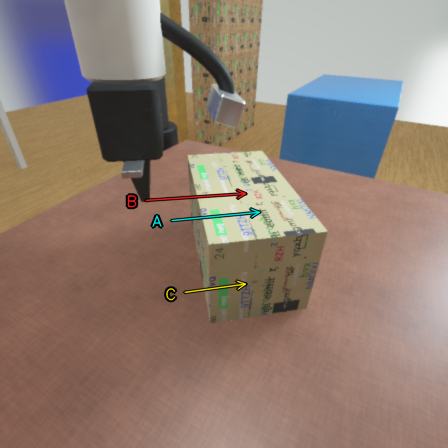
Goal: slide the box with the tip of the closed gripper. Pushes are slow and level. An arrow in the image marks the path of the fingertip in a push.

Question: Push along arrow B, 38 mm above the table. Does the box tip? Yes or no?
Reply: No

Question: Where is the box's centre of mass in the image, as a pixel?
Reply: (240, 223)
